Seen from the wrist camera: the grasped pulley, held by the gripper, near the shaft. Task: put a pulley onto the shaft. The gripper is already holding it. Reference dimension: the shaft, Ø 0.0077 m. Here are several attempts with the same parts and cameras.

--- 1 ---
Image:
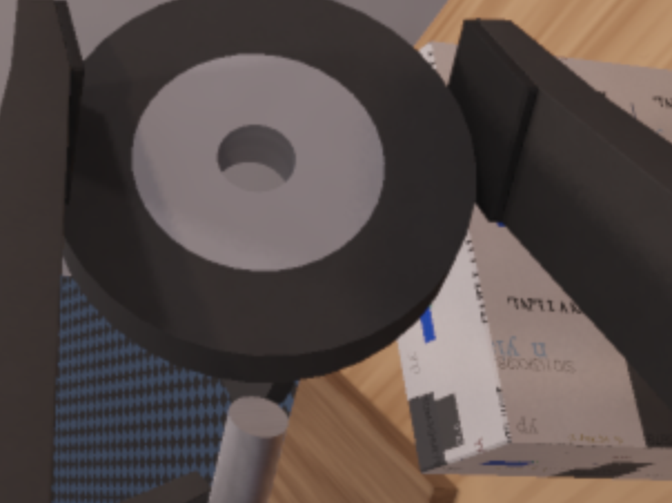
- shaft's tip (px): [258, 416]

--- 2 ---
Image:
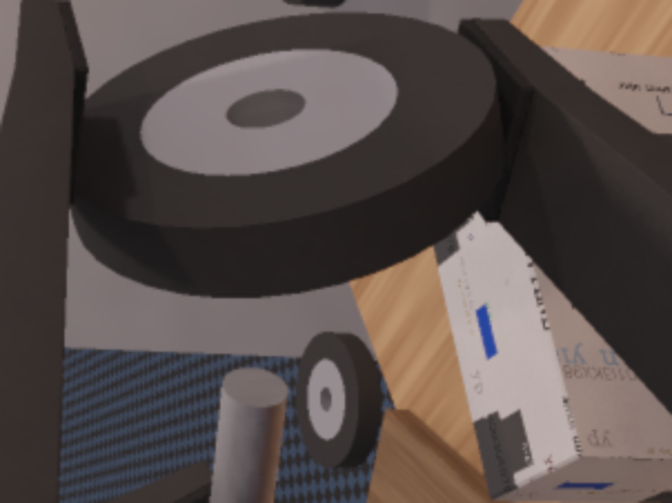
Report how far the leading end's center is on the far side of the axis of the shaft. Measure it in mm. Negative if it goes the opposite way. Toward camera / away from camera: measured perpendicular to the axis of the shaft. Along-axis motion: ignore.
1.8
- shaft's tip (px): [255, 387]

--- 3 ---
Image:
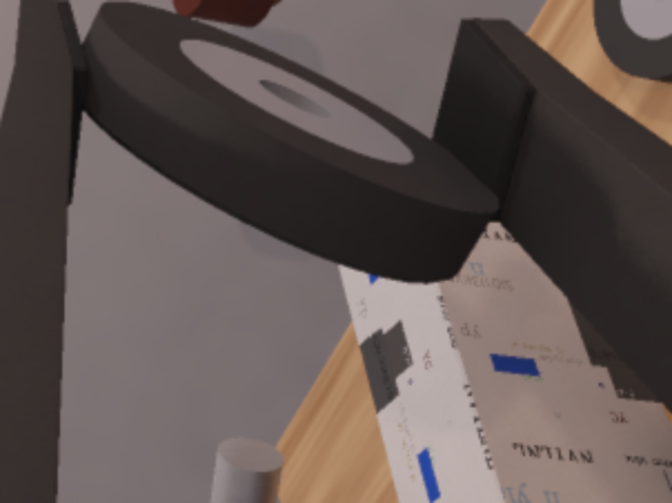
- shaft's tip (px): [250, 454]

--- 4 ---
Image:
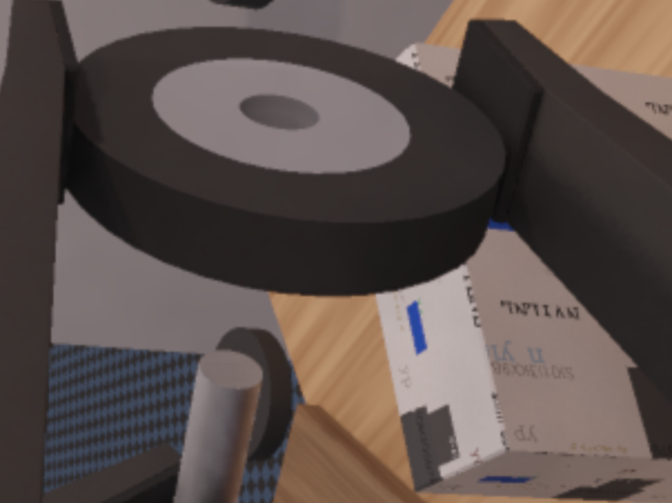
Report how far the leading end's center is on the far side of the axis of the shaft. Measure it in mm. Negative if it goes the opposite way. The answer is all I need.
0.0
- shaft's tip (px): [230, 369]

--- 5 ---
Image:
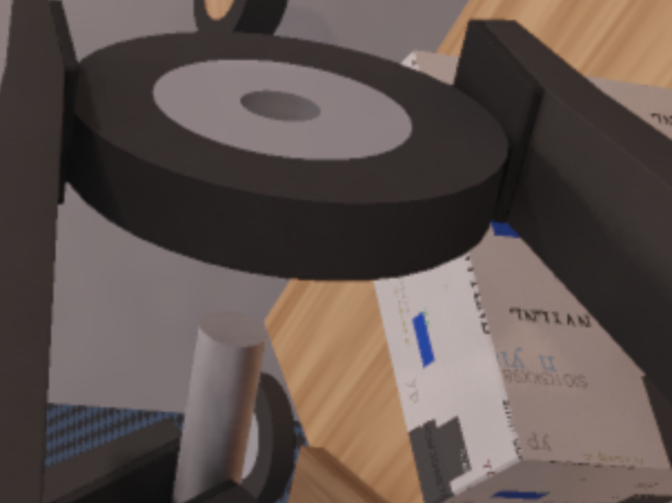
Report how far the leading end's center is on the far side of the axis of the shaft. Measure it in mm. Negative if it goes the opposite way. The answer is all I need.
3.6
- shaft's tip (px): [233, 328]

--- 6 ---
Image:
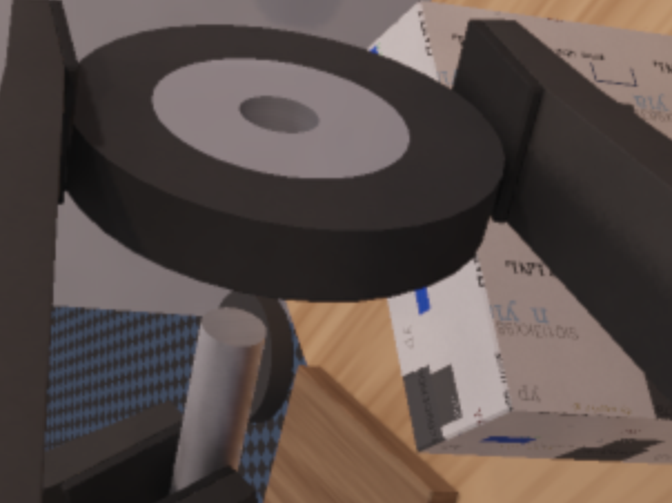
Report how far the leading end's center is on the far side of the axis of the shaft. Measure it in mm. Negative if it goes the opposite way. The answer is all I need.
0.3
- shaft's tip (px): [233, 326]

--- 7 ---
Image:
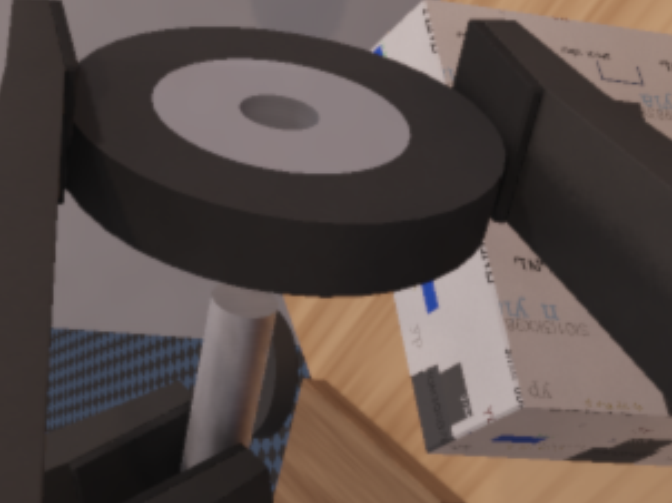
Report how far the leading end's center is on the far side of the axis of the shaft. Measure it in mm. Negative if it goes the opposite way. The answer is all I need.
0.3
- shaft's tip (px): [244, 299]

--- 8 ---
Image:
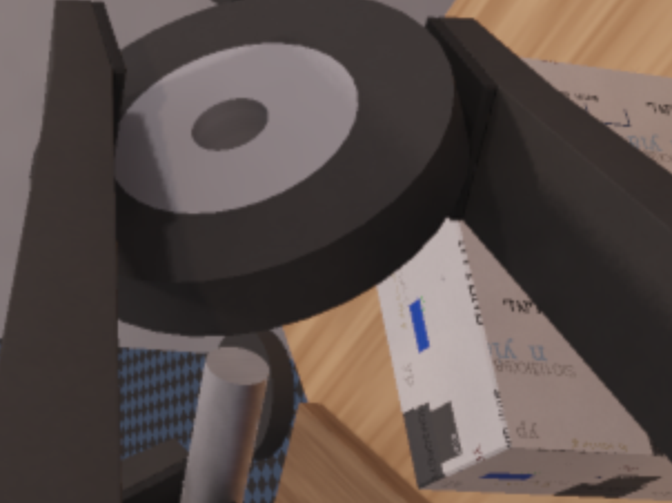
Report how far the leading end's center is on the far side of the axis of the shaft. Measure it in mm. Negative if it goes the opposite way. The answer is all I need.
-1.5
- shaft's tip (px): [237, 365]
